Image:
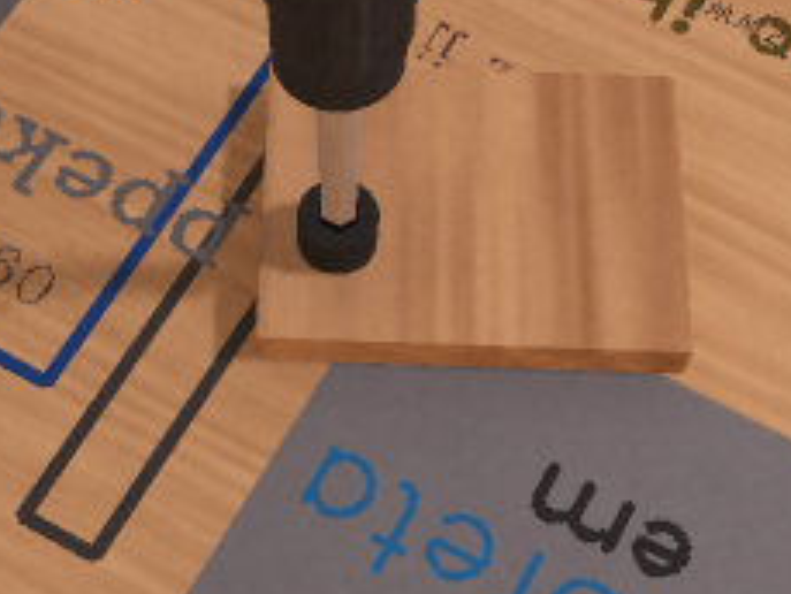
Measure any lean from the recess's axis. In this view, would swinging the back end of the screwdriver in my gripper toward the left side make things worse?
Yes
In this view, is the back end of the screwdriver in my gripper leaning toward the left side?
Yes
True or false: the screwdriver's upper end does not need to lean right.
false
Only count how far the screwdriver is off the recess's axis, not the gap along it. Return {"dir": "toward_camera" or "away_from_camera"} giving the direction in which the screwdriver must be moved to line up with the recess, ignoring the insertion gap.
{"dir": "away_from_camera"}
